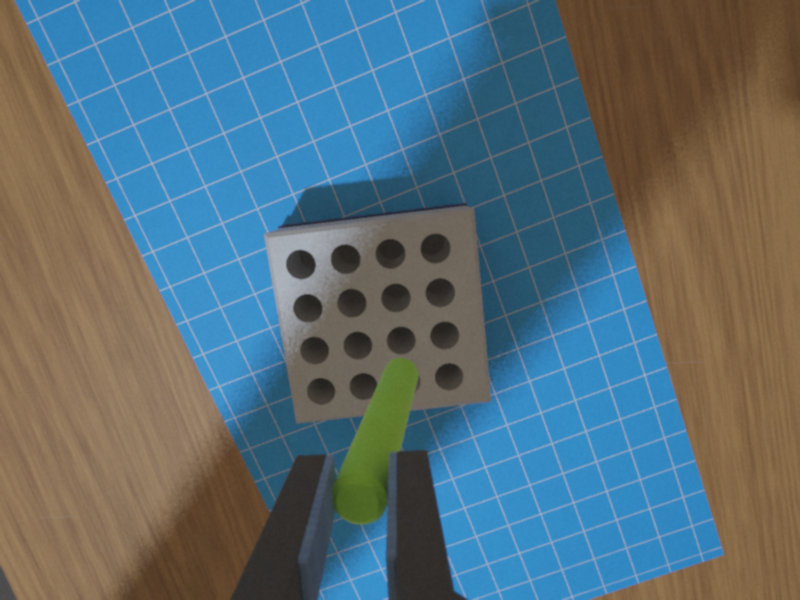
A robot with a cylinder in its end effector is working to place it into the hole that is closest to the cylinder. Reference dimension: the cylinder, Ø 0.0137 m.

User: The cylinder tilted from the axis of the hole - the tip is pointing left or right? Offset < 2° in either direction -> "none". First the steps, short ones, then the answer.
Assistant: Tip at (401, 372)
50 mm back along its center line: (383, 427)
If it were straight, that would be at (402, 428)
The difference has a component of 19.5 px left
At about 3.26 px/mm, that's 19.5 / 3.26 = 6.0 mm
Its rear end leans asin(6.0 / 50) = 7° that way, so its tip points right
Final answer: right
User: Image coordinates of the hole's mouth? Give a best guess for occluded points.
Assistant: (401, 340)
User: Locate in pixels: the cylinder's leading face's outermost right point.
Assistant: (414, 373)
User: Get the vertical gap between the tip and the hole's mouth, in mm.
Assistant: 44.9
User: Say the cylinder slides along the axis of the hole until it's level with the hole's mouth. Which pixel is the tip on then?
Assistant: (401, 340)
